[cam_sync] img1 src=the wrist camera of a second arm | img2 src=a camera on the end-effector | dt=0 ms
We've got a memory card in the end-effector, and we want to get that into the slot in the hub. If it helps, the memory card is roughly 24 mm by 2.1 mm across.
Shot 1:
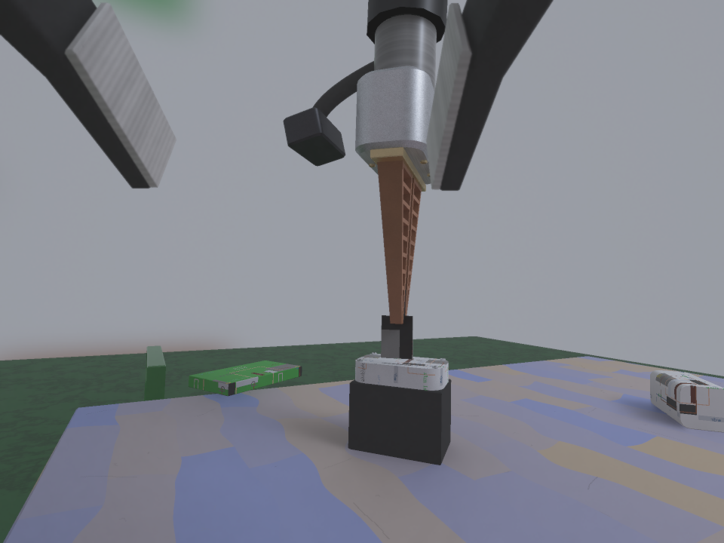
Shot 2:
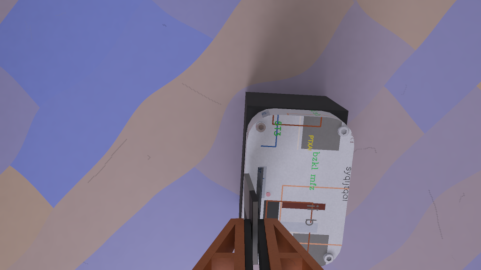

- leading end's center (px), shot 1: x=396, y=358
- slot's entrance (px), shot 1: x=397, y=364
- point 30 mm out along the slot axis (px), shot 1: x=397, y=324
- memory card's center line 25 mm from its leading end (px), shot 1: x=397, y=324
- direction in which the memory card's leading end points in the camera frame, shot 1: [-0.02, 0.99, -0.14]
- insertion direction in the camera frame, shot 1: [-0.02, 1.00, -0.06]
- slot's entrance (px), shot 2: x=259, y=193
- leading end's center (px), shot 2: x=246, y=200
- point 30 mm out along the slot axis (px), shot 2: x=262, y=224
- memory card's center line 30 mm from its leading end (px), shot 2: x=254, y=231
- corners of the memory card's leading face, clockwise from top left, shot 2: x=243, y=173, x=248, y=173, x=248, y=226, x=243, y=226
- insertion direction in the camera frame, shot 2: [0.00, -0.23, 0.97]
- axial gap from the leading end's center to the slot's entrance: 5.3 mm
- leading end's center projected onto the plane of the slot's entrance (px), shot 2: x=246, y=195
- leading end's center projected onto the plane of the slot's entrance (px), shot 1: x=396, y=365
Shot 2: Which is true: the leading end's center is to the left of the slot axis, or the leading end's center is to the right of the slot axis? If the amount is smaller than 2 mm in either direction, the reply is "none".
left
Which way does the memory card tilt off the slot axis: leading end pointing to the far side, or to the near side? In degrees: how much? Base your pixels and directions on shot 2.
far side, 1°
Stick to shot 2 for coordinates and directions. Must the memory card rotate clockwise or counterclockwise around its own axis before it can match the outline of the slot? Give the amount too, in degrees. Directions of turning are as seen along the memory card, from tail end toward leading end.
clockwise, 3°
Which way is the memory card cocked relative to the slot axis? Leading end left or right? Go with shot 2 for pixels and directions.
left
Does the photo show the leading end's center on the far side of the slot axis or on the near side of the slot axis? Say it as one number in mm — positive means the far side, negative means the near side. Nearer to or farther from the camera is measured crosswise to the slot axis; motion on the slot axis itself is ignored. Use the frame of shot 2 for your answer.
0.3
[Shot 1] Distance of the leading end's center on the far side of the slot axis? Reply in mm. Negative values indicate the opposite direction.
-5.6
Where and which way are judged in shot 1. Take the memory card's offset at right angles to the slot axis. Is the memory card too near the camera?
Yes
